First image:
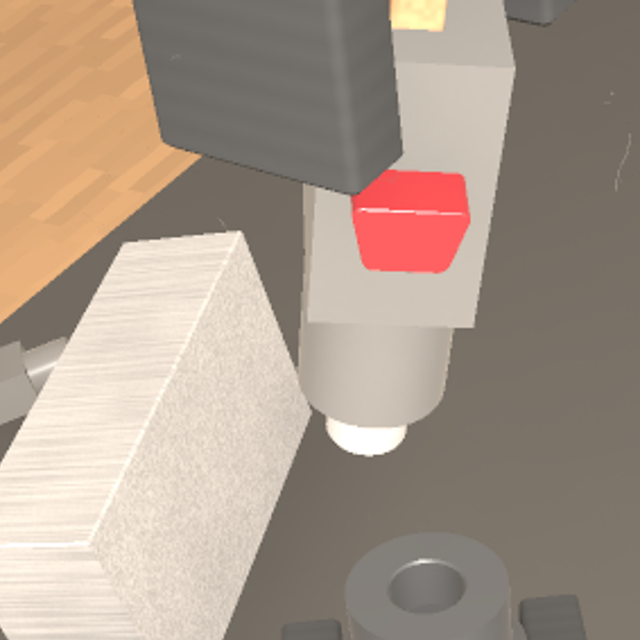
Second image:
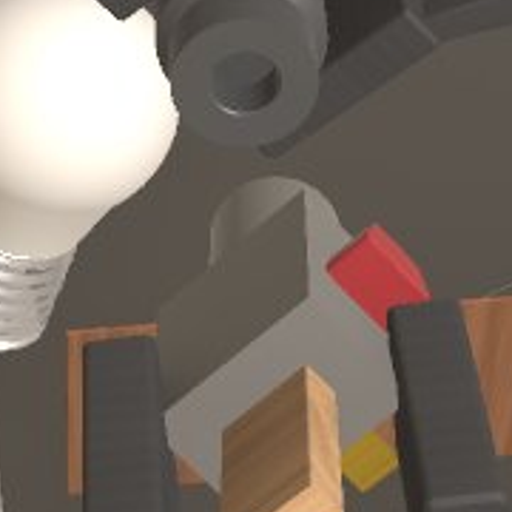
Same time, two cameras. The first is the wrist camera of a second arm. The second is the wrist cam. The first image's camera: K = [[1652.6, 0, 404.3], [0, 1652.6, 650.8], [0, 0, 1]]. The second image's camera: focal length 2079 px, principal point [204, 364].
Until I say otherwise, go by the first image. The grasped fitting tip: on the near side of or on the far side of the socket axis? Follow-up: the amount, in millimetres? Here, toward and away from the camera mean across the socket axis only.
0 mm

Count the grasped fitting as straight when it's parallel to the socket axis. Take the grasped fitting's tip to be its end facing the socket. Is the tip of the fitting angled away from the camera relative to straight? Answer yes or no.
yes

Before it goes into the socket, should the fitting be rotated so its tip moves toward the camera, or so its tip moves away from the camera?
It should be rotated so its tip moves toward the camera.

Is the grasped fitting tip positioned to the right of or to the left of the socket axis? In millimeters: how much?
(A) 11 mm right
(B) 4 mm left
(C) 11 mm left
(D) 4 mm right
B

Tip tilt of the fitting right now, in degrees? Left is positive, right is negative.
+10°
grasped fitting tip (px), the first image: [365, 428]
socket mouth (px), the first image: [426, 586]
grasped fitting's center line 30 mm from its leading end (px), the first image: [398, 125]
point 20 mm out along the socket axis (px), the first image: [409, 416]
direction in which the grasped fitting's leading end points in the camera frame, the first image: [-0.10, 0.64, 0.76]
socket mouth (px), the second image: [244, 84]
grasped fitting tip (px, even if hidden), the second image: [275, 212]
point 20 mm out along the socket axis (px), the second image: [252, 193]
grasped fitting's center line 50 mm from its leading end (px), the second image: [279, 473]
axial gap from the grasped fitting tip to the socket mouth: 19 mm
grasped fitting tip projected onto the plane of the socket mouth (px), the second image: [266, 109]
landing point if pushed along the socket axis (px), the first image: [386, 587]

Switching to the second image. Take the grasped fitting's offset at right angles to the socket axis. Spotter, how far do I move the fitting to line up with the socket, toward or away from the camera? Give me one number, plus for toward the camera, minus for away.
+3 mm

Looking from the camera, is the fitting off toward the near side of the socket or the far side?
Far side

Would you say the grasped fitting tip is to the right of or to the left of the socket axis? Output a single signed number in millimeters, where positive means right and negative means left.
+2
